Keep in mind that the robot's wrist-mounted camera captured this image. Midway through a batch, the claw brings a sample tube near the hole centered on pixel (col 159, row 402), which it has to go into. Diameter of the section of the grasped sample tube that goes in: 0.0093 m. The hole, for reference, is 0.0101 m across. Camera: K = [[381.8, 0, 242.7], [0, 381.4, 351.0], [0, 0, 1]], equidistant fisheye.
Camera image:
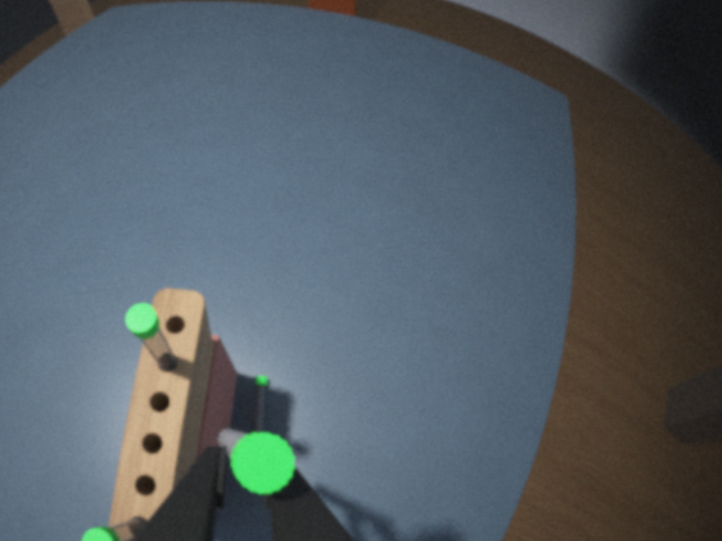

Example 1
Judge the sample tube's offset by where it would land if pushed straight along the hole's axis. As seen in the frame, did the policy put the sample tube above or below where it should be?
Below
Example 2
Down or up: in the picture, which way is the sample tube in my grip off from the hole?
down
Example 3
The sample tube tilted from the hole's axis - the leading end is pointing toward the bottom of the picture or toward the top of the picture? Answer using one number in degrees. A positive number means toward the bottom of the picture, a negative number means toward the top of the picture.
-8
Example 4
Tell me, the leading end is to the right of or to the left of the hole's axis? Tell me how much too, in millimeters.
right, 33.9 mm
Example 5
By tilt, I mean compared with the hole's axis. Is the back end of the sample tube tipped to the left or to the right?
right
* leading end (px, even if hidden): (228, 439)
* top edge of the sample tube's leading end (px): (228, 429)
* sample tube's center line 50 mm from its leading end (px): (239, 446)
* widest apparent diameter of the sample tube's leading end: 19 px
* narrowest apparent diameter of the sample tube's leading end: 18 px
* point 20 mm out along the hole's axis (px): (150, 392)
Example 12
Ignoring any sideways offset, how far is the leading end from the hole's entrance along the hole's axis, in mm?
Can't tell exactly at this size: probably 0 to 17 mm. A closer look would settle it.
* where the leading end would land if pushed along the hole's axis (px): (229, 441)
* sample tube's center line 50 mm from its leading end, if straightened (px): (223, 423)
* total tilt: 10°
